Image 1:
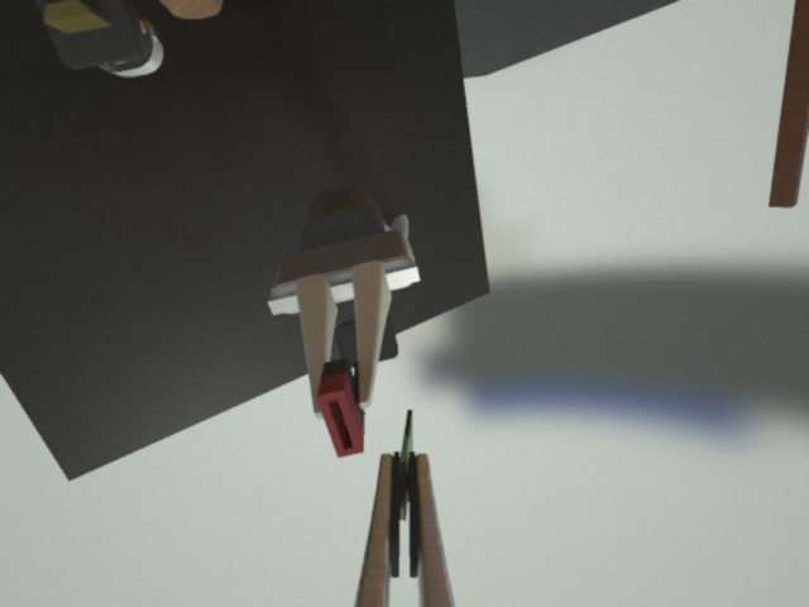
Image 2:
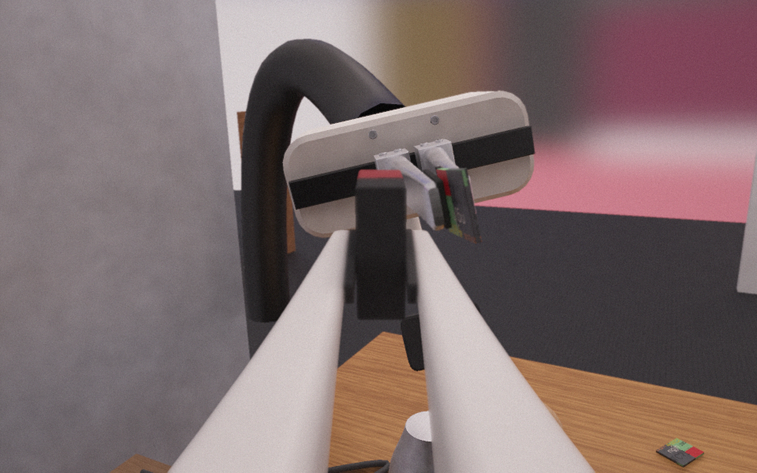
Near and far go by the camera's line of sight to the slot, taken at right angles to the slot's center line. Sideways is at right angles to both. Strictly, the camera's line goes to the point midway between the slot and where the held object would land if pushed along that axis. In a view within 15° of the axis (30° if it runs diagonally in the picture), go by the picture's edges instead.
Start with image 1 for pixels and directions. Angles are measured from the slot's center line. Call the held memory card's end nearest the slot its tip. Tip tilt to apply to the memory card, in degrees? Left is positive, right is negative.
+9°
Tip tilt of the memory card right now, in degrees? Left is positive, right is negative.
-9°
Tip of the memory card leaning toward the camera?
No
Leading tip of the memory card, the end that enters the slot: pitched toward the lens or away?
Away
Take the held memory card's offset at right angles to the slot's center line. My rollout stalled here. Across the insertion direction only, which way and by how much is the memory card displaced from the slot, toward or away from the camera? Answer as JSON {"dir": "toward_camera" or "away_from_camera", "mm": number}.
{"dir": "toward_camera", "mm": 3.4}
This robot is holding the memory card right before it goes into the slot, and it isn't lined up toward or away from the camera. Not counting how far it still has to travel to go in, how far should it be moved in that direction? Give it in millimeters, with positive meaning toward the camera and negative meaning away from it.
-3.4 mm
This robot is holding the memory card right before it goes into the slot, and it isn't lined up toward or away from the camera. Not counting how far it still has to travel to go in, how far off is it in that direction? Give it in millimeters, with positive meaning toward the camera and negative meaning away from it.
+3.4 mm
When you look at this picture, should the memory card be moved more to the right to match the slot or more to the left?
left
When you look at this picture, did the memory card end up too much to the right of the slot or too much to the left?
right
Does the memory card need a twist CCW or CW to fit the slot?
It needs a 12° twist CCW.
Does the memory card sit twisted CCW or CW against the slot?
It sits twisted 12° CW.
